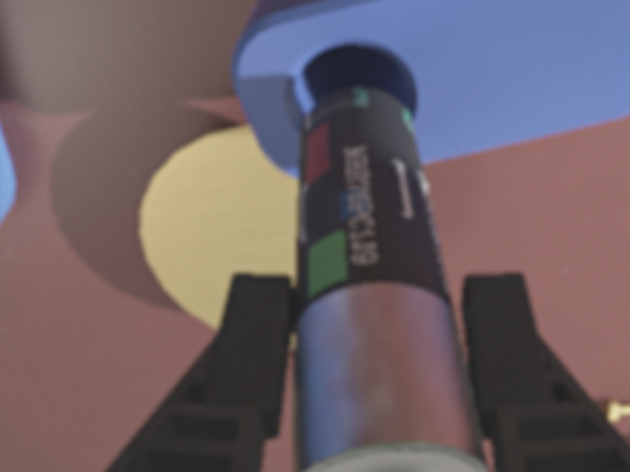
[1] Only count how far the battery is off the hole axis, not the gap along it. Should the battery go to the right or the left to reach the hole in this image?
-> The left
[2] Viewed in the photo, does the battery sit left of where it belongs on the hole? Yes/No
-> No
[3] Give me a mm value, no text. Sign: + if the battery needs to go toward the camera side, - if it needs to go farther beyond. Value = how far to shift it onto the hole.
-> 3.9
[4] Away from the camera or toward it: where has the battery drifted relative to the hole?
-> Away from it
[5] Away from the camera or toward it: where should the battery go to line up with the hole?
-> Toward it
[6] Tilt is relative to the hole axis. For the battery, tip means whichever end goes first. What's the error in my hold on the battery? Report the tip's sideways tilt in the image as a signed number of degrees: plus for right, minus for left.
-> -4°
